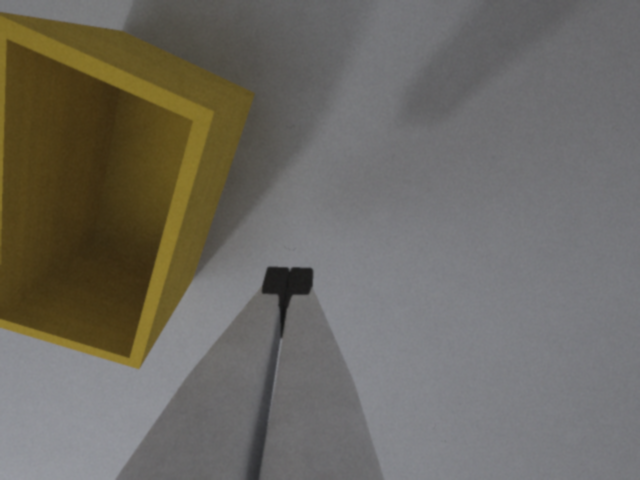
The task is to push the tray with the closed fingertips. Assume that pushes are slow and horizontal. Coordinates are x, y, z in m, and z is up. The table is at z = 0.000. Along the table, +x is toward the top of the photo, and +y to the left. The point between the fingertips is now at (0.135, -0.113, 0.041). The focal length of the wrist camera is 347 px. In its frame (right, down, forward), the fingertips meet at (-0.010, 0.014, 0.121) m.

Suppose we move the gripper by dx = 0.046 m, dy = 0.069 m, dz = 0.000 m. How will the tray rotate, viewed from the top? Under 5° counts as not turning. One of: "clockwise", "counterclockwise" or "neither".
counterclockwise

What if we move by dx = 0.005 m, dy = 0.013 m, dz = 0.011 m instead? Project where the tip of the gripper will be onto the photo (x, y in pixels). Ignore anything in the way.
(246, 285)

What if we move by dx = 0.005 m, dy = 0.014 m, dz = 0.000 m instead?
(248, 268)

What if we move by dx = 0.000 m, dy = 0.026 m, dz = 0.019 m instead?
(199, 315)

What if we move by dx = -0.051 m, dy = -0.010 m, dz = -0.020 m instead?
(319, 348)
